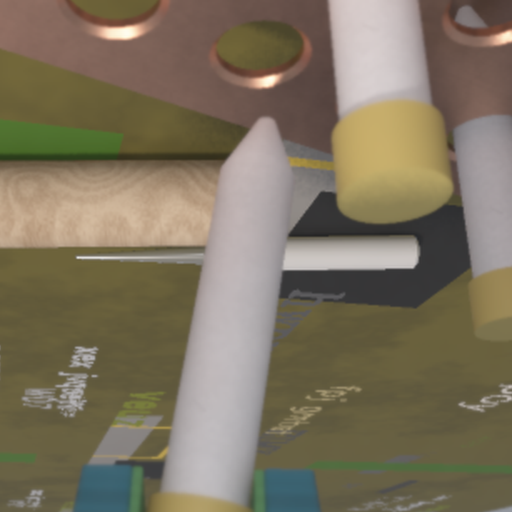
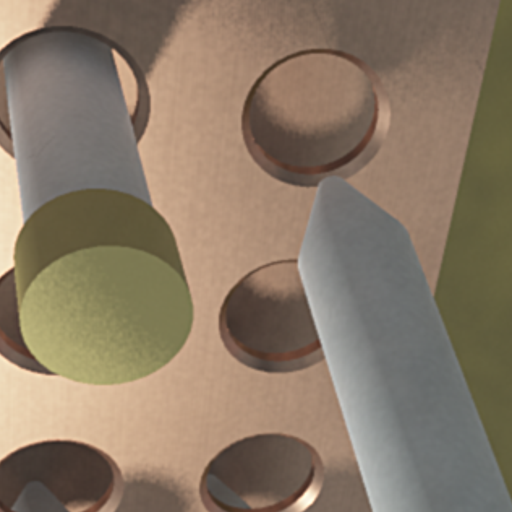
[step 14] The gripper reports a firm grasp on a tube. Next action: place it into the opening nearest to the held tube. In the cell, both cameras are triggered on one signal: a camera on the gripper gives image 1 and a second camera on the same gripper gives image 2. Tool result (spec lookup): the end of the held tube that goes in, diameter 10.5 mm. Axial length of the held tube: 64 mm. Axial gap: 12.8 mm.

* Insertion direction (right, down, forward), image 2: [-0.33, -0.63, 0.71]
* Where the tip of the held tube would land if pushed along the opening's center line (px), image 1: (262, 49)
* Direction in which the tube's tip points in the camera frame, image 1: [0.16, -0.91, 0.39]

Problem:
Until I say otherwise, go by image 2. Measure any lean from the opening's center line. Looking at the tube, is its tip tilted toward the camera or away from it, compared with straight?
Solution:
toward

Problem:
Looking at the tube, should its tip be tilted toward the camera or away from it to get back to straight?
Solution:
away
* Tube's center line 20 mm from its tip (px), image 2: (384, 339)
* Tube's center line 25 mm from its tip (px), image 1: (241, 275)
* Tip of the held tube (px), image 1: (266, 123)
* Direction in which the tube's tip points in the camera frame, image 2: [-0.31, -0.76, 0.57]
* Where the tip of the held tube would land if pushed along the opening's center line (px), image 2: (302, 124)
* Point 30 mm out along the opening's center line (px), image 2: (393, 280)
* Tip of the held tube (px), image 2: (331, 186)
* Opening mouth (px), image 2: (317, 120)
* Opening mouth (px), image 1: (260, 55)

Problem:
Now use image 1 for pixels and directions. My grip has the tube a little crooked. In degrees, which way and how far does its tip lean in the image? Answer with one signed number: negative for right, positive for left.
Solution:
-10°

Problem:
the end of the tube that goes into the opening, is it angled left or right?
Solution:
right

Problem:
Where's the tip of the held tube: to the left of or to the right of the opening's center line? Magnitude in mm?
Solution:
0.4 mm right

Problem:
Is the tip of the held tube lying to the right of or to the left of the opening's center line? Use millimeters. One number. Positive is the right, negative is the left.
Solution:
0.4
